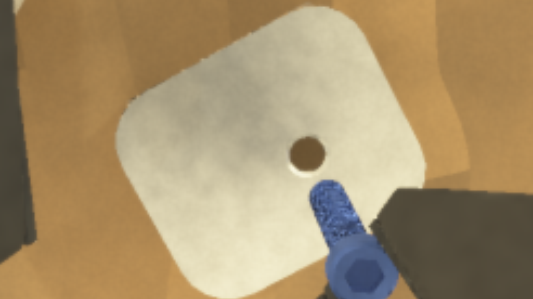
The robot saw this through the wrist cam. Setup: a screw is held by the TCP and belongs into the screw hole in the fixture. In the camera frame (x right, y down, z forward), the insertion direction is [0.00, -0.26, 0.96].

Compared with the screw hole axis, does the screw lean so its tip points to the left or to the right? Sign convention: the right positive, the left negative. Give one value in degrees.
0
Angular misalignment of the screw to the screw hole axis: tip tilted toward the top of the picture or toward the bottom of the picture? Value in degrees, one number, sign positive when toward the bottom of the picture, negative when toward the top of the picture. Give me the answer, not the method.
-4
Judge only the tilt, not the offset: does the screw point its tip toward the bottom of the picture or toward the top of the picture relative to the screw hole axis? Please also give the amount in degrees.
Up, 4 deg
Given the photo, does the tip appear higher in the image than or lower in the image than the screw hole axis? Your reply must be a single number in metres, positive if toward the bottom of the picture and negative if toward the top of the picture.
0.0027
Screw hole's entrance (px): [307, 155]
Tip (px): [326, 196]
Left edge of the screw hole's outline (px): [289, 155]
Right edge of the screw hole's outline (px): [326, 155]
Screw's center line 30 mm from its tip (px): [363, 274]
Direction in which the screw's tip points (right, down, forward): [-0.01, -0.33, 0.94]
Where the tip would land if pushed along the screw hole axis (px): [313, 173]
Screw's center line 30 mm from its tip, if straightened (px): [362, 256]
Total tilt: 4 deg
